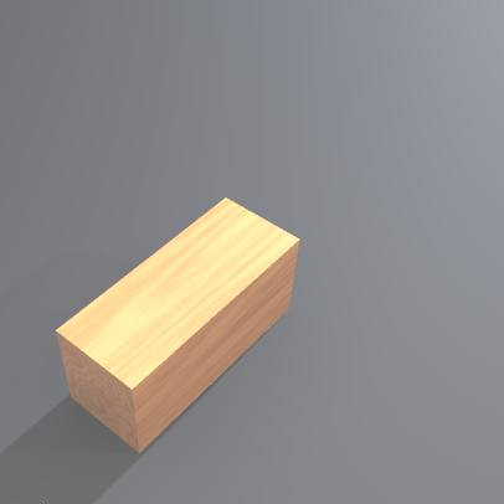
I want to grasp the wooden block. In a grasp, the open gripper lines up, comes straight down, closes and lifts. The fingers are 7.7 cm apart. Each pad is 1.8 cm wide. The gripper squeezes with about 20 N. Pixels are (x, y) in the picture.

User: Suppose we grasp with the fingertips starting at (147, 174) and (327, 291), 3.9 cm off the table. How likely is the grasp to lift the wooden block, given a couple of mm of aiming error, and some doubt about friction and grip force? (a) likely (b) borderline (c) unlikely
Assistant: c
